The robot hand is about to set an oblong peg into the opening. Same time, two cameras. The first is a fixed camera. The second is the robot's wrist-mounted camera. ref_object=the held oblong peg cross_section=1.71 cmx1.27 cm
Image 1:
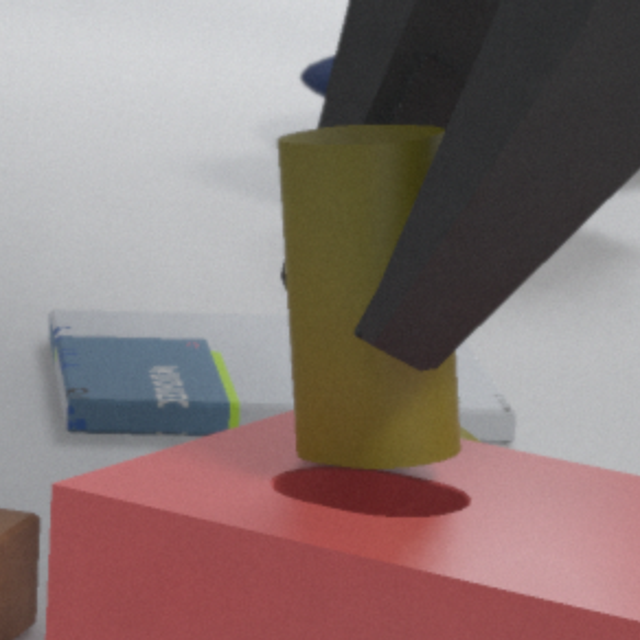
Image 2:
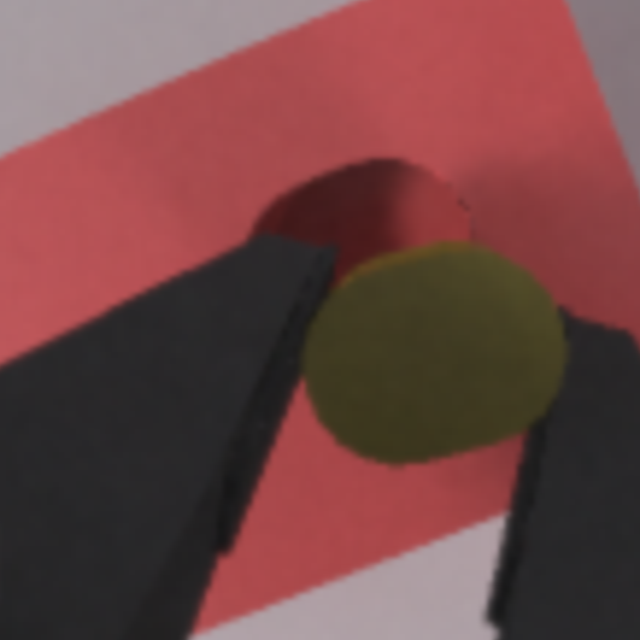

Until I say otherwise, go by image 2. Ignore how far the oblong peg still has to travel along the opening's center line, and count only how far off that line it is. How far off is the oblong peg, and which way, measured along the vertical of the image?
5.2 mm toward the bottom
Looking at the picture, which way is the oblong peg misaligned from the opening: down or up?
Down
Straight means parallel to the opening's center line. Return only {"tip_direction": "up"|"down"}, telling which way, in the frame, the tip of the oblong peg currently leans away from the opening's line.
{"tip_direction": "down"}
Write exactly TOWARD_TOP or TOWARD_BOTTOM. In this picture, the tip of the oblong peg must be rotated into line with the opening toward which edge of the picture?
TOWARD_TOP
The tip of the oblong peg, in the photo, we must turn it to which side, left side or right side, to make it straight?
right
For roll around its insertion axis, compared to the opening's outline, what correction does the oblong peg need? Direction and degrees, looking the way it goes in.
Counterclockwise 8°
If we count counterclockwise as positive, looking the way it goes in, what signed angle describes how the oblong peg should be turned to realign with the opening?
8°
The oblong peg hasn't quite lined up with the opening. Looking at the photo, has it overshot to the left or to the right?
It has overshot to the right.
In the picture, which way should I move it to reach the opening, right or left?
left
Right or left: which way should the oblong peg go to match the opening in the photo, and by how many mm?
Left, 5.8 mm
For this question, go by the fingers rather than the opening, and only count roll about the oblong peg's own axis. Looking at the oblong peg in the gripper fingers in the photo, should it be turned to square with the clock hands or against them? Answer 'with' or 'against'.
with
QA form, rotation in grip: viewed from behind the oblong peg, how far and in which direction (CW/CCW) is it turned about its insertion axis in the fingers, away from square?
29° CCW
